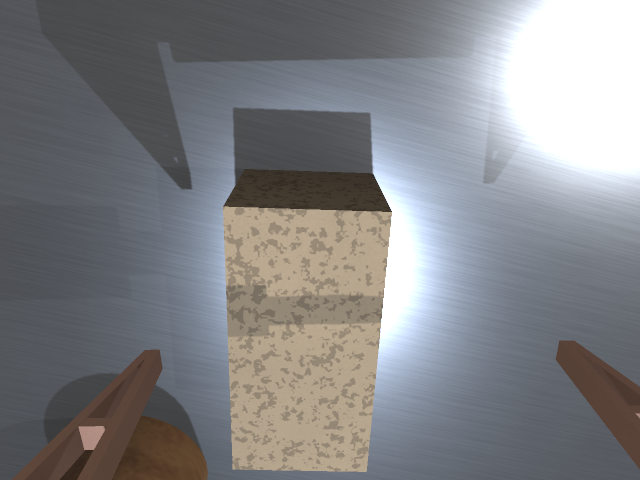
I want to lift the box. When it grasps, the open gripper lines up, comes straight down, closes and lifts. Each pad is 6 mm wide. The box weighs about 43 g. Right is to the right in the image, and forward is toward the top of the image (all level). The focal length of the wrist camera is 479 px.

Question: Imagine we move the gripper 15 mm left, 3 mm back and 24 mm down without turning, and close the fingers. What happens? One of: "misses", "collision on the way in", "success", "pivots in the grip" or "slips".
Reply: success

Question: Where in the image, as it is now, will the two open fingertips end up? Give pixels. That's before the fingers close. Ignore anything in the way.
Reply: [134, 320] and [466, 312]

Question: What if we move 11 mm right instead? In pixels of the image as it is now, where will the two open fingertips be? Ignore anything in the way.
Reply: [206, 358] and [601, 349]

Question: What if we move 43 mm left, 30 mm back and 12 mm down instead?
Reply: [36, 422] and [373, 414]
